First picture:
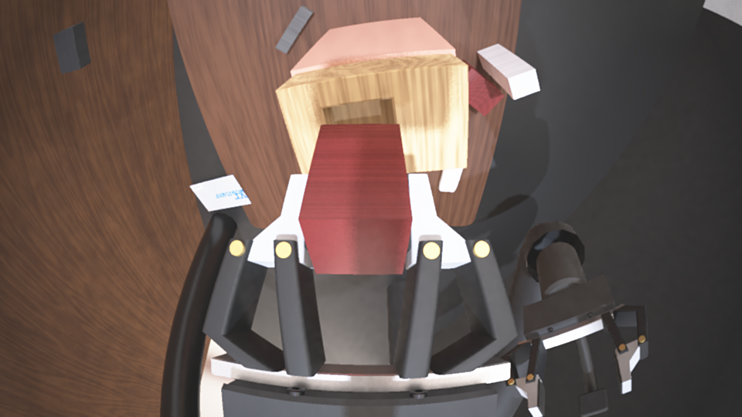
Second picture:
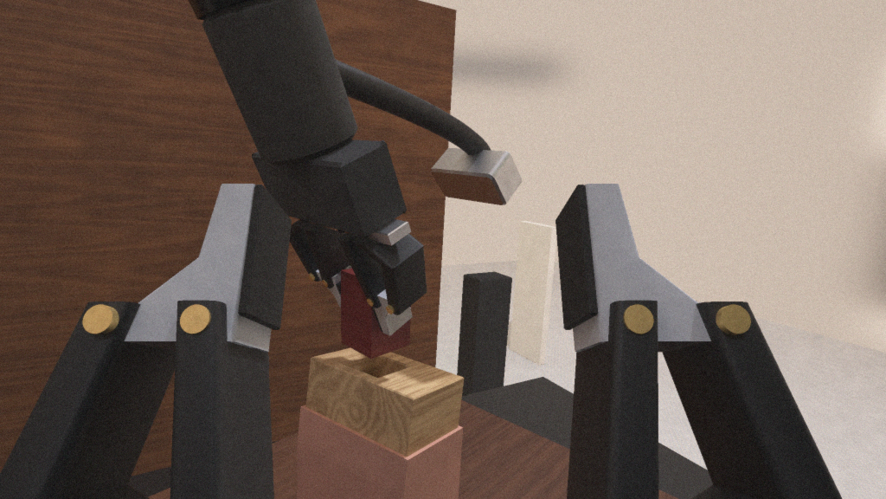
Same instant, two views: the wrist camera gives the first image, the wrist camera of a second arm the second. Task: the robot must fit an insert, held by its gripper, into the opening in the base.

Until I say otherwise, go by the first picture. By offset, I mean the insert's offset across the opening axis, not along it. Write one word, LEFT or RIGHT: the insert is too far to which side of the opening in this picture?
RIGHT
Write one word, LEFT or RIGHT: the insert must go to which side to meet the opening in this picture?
LEFT
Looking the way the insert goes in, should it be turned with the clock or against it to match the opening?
Against it
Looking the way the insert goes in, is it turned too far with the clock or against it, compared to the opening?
With it
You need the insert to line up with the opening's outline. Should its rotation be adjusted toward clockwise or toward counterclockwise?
It should be adjusted toward counterclockwise.
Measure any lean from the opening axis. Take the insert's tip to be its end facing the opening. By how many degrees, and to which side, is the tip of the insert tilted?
3.5° to the left
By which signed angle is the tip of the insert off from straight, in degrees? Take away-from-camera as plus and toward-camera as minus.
-8.1°
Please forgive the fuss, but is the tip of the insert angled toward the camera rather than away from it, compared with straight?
Yes
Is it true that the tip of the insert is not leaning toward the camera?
No
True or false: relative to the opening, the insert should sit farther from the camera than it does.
False
